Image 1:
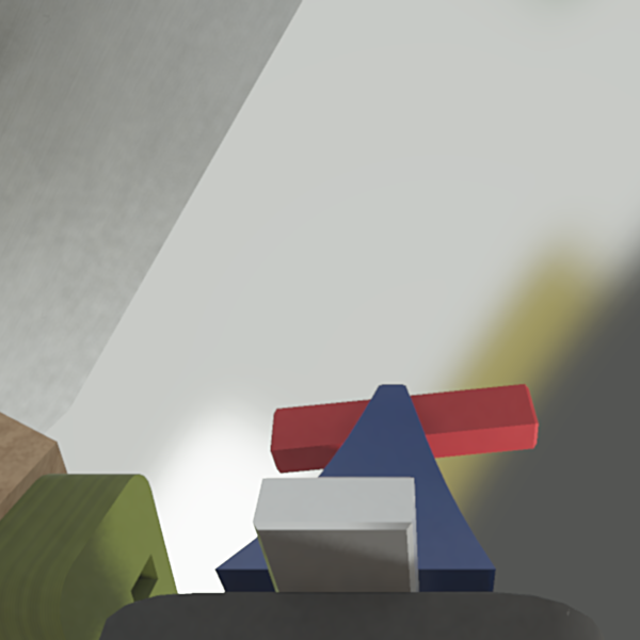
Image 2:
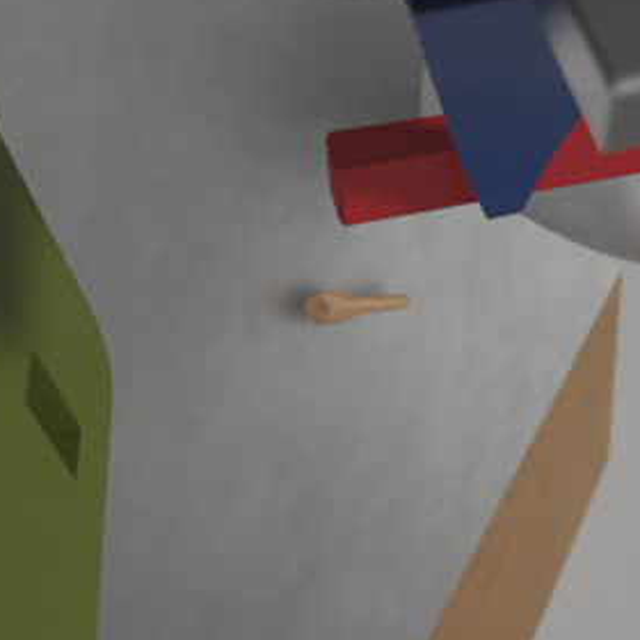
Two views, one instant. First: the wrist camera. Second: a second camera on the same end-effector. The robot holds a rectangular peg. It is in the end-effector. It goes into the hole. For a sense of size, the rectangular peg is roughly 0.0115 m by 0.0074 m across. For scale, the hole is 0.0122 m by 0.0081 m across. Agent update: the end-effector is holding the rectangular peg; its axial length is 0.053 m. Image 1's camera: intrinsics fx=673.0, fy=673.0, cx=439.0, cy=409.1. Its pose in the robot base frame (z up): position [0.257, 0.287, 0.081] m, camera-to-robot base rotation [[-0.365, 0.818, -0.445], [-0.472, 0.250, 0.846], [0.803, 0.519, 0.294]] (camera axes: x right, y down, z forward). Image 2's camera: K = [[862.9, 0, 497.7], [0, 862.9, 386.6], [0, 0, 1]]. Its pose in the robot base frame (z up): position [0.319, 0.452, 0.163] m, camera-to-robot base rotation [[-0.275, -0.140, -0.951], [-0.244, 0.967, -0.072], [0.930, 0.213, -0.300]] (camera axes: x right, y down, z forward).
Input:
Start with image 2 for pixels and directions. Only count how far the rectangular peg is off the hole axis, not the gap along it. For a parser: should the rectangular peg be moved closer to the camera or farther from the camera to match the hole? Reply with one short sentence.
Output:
It should be moved closer to the camera.
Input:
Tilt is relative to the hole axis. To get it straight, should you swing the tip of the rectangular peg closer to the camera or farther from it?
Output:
farther
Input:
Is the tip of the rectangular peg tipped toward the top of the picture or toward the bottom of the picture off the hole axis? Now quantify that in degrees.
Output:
1° up
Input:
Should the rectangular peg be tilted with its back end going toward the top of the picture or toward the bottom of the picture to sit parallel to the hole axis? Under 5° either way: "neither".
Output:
neither
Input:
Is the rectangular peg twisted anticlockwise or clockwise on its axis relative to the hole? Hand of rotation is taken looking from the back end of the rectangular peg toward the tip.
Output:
Anticlockwise
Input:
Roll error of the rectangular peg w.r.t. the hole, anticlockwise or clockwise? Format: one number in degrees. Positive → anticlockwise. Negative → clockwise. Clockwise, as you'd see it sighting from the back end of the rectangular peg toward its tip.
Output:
16
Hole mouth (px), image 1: (145, 584)
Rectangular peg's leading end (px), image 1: (274, 441)
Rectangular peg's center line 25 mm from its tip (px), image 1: (396, 429)
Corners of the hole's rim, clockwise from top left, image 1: (151, 553), (158, 578), (138, 617), (130, 590)
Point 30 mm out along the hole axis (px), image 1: (275, 584)
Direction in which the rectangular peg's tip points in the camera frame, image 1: [-0.99, 0.10, -0.04]
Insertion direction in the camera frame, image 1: [-1.00, 0.00, 0.00]
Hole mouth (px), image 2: (55, 415)
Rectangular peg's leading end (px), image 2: (332, 181)
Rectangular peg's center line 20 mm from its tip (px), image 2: (465, 158)
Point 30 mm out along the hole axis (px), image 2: (336, 351)
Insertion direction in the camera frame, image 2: [-0.96, 0.23, -0.14]
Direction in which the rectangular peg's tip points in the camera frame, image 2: [-0.94, 0.22, -0.24]
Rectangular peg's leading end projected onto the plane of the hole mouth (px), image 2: (85, 231)
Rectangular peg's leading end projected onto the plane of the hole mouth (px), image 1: (108, 441)
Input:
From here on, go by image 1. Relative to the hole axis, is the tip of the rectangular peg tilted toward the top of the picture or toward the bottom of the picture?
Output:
Down
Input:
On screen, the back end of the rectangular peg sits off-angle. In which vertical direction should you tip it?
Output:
Down
